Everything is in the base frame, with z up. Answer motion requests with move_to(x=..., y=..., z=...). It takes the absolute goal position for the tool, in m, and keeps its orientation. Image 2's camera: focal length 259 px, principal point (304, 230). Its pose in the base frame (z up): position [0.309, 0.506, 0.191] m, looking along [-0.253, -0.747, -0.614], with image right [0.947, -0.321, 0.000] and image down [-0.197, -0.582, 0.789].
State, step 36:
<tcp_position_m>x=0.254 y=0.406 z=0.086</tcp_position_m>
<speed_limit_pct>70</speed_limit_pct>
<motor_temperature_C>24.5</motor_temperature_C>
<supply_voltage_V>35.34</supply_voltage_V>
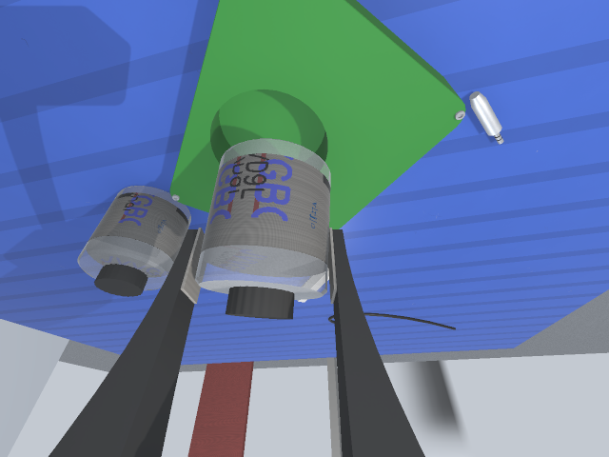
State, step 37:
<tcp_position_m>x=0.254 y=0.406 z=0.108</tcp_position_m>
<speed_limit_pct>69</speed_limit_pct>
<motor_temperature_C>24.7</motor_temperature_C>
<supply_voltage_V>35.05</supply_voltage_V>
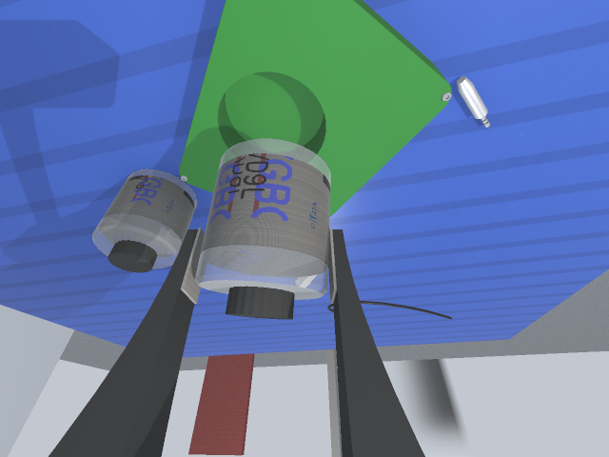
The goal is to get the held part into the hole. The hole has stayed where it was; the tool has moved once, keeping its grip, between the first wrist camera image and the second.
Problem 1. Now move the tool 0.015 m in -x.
move_to(x=0.239, y=0.406, z=0.108)
